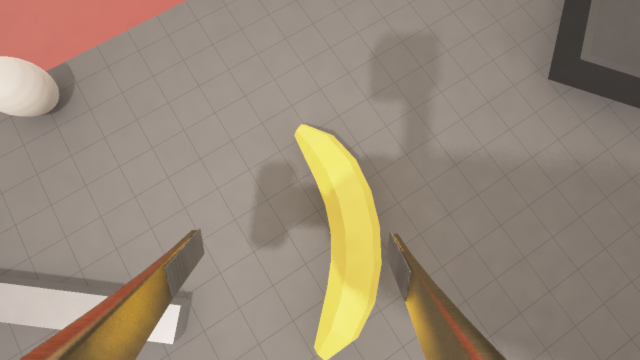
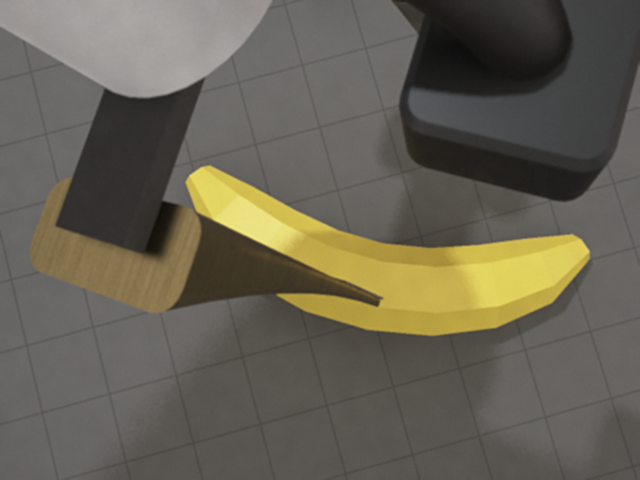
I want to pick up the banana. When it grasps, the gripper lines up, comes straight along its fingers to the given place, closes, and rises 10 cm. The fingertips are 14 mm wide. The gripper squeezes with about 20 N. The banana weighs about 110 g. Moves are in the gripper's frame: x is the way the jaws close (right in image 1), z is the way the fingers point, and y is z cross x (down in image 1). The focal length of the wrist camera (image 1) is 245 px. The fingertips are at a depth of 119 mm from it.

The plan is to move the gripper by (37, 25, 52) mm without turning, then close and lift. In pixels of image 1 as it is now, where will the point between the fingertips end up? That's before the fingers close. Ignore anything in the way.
(353, 230)

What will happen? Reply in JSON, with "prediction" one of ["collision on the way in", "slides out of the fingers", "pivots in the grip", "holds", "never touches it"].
{"prediction": "holds"}

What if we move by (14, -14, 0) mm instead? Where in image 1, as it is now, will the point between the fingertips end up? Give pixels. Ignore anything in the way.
(324, 217)

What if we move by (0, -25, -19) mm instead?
(289, 216)

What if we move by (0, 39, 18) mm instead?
(299, 279)
